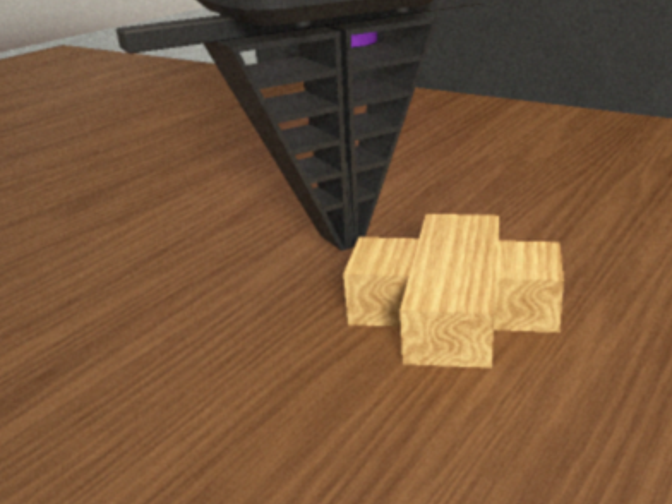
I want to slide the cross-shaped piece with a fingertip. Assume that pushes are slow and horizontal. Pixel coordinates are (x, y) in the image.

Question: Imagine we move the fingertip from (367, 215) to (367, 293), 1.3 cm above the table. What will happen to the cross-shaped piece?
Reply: It slides, and turns counterclockwise by about 45° (seen from above).
